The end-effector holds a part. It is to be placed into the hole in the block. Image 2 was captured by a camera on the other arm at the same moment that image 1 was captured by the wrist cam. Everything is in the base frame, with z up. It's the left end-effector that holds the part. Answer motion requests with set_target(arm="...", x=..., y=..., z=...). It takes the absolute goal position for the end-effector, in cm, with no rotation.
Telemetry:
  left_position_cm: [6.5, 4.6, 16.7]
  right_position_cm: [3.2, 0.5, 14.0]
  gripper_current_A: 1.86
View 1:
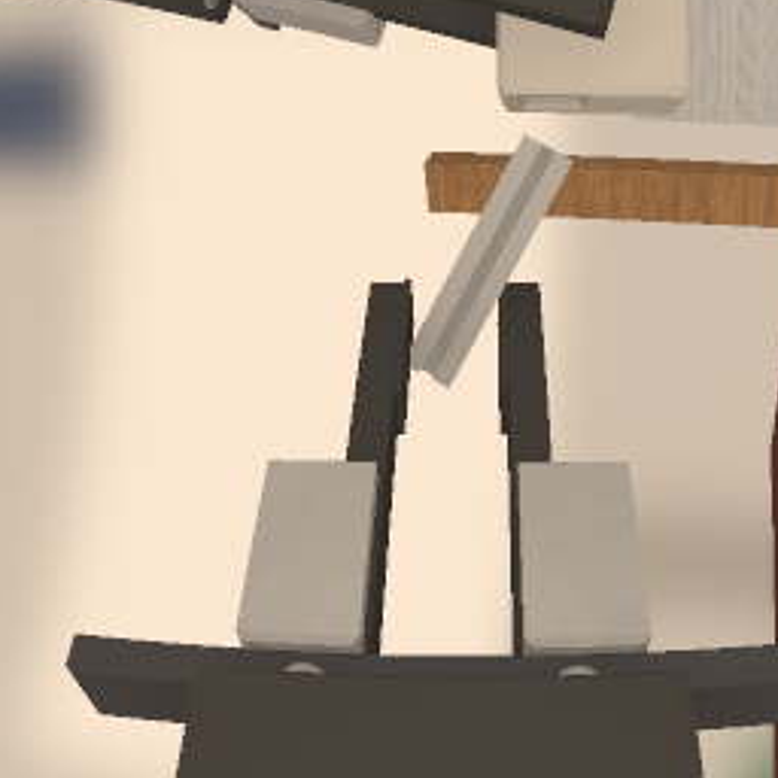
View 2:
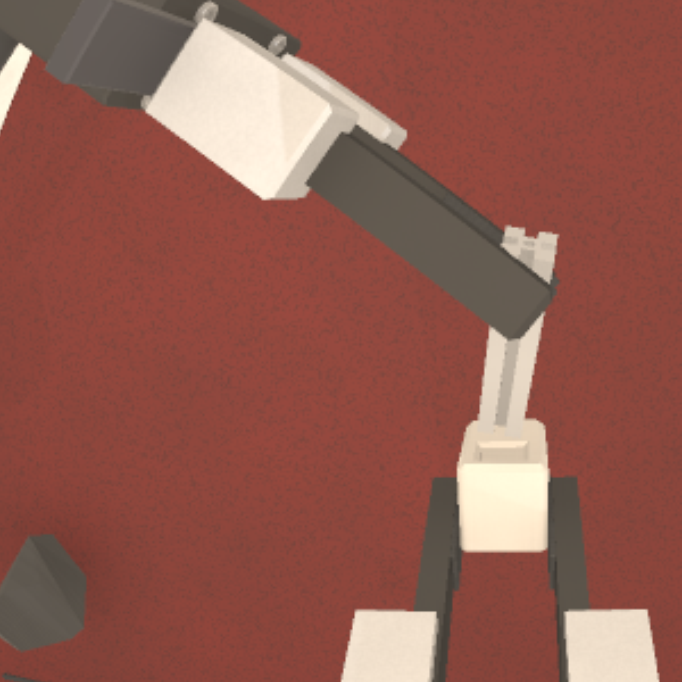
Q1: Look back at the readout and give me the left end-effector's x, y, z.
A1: [6.5, 4.6, 16.7]
